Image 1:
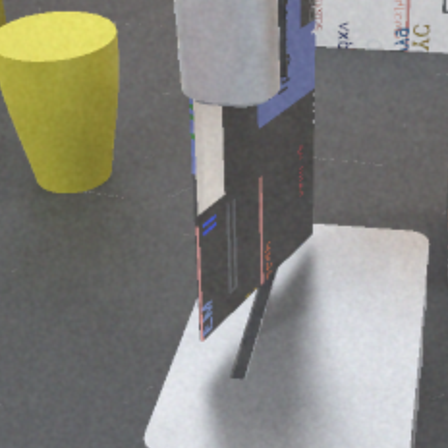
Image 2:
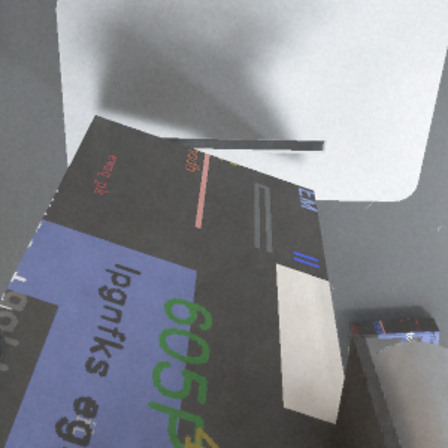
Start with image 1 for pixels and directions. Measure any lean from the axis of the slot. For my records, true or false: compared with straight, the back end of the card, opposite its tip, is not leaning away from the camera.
False
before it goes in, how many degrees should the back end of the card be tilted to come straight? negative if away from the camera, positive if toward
+5°
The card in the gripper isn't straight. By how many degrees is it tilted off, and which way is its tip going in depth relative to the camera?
5°, tip toward the camera
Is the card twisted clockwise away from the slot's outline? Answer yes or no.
Yes
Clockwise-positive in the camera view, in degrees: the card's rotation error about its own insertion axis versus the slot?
18°
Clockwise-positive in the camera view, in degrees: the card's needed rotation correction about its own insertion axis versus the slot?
-18°
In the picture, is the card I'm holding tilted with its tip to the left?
Yes
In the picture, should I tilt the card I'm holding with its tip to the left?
No
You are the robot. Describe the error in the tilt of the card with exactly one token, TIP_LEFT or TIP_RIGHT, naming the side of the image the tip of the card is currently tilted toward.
TIP_LEFT
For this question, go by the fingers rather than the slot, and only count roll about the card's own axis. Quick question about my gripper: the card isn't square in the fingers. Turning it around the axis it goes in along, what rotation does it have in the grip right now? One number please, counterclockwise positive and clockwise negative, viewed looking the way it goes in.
-18°
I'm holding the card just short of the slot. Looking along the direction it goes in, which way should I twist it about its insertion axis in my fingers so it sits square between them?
Counterclockwise
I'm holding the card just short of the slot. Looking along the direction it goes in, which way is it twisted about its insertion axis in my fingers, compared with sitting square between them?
Clockwise
